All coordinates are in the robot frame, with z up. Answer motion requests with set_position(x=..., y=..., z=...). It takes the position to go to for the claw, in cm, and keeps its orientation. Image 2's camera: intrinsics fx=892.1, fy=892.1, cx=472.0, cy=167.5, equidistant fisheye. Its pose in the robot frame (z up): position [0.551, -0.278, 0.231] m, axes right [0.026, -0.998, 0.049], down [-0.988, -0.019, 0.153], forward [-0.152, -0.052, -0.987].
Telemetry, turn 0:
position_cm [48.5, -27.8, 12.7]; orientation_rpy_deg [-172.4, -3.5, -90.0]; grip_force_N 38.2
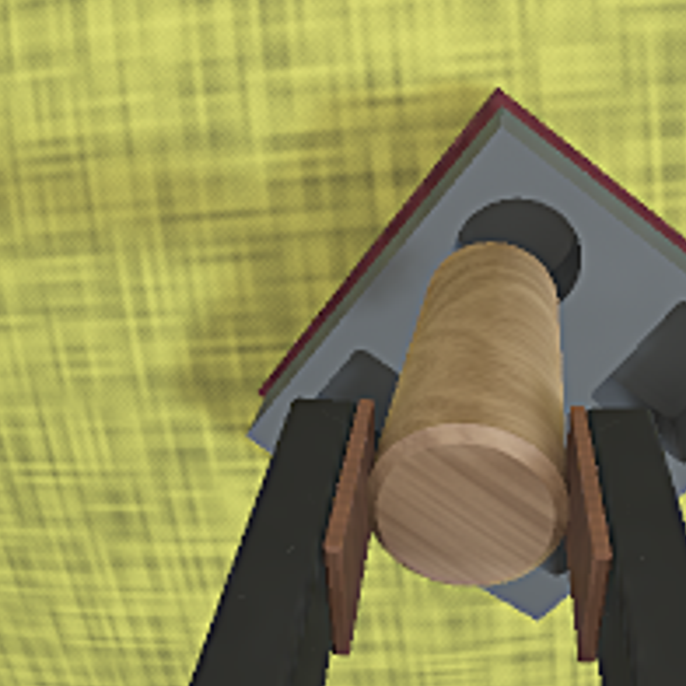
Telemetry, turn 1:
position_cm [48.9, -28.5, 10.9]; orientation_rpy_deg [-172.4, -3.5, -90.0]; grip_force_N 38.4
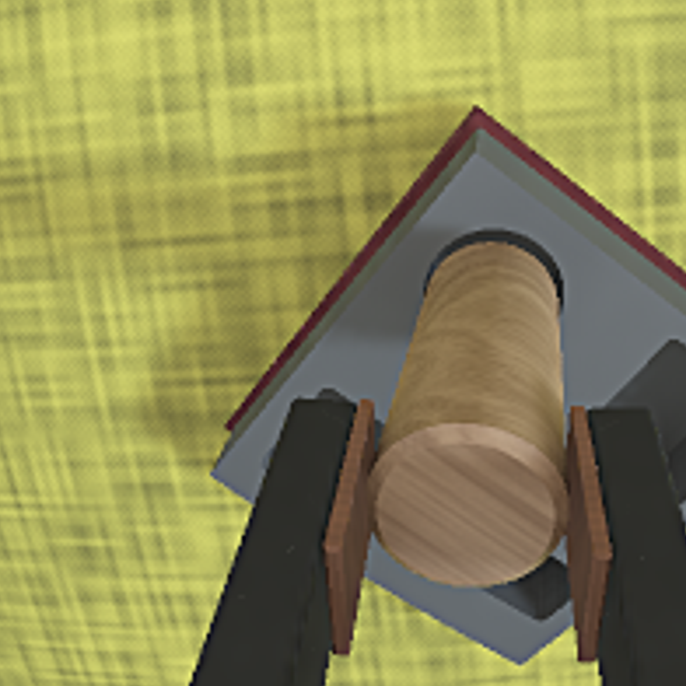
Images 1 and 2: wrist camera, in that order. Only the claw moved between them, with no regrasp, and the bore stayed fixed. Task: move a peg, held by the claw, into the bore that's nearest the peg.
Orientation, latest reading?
[-172.4, -3.5, -90.0]
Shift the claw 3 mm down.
set_position(x=48.9, y=-28.5, z=10.6)
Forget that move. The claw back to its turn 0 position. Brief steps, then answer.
Now at [48.9, -28.5, 10.9]
Move by [-0.4, 0.7, 1.8]
x: 48.9 - 0.4 = 48.5
y: -28.5 + 0.7 = -27.8
z: 10.9 + 1.8 = 12.7
=> set_position(x=48.5, y=-27.8, z=12.7)
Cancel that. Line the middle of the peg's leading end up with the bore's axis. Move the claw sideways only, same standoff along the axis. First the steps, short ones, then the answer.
Now at [48.9, -28.5, 10.9]
Move by [-0.1, 0.0, 0.0]
x: 48.9 - 0.1 = 48.8
y: -28.5 + 0.0 = -28.5
z: 10.9 + 0.0 = 10.9
=> set_position(x=48.8, y=-28.5, z=10.9)
